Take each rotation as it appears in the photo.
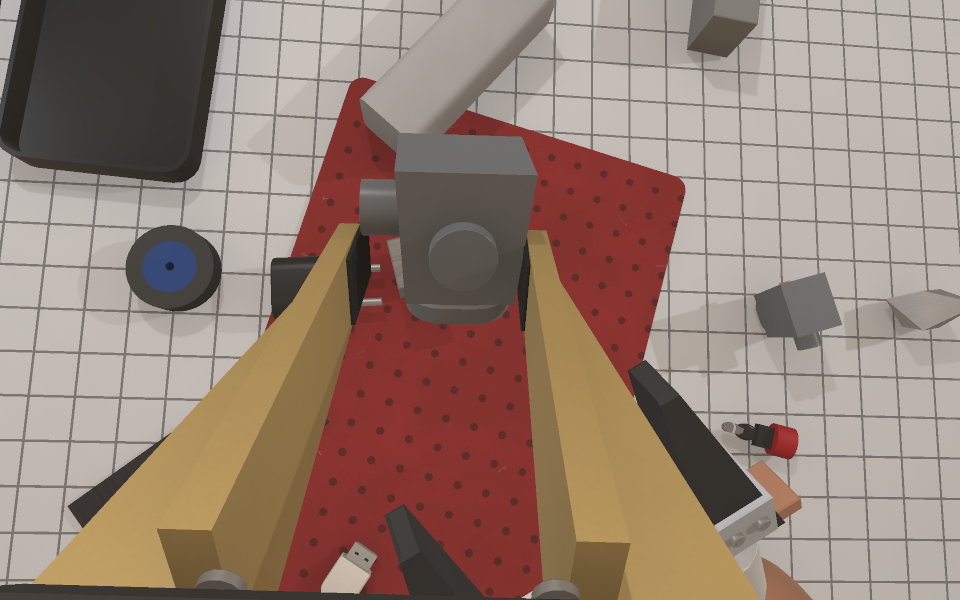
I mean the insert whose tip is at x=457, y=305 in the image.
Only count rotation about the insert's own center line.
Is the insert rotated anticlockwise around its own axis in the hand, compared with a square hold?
yes
